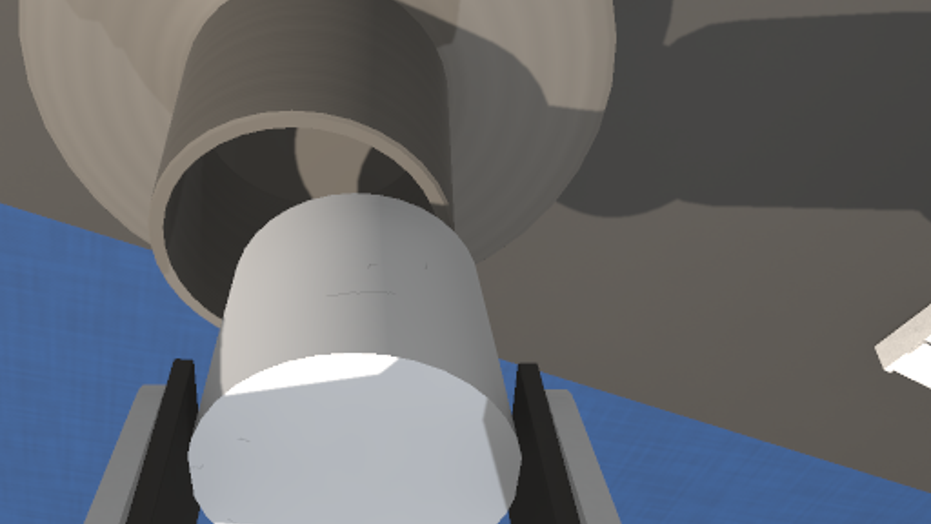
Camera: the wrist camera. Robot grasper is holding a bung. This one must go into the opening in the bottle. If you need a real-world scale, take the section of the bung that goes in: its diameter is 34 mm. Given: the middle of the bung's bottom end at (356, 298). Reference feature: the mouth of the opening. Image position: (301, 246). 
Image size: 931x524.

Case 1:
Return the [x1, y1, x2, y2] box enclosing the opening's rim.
[163, 128, 439, 343]

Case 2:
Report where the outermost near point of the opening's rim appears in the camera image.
(306, 128)

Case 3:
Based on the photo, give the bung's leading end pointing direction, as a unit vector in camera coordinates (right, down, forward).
[0.00, -0.72, 0.70]

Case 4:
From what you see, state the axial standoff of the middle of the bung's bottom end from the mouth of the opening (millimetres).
1 mm

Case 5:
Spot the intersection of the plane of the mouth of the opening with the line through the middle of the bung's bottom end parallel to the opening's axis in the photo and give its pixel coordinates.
(356, 291)

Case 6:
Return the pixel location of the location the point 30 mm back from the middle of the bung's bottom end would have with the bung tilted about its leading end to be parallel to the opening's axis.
(348, 485)

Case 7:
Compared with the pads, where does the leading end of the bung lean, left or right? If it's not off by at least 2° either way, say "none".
none

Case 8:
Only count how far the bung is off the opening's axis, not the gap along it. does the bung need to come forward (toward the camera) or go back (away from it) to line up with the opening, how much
forward, 7 mm

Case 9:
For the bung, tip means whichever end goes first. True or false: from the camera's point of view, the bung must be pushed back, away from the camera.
False

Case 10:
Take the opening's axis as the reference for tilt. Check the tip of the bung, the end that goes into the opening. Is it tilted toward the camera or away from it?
Away from it

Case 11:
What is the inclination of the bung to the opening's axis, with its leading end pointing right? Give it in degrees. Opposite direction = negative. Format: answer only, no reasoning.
-1
